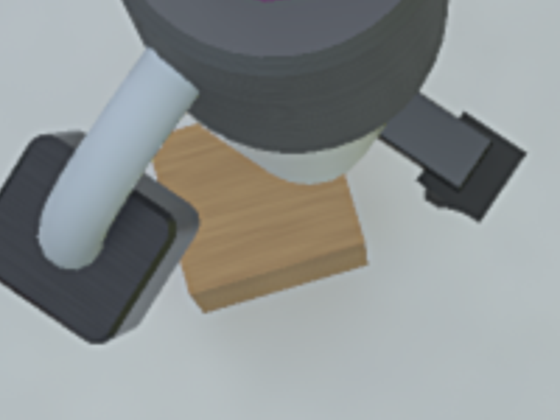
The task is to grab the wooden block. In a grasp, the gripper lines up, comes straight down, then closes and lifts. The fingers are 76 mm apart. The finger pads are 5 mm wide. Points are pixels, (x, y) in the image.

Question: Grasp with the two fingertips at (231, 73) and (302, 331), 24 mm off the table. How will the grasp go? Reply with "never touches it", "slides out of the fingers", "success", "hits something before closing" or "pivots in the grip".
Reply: success
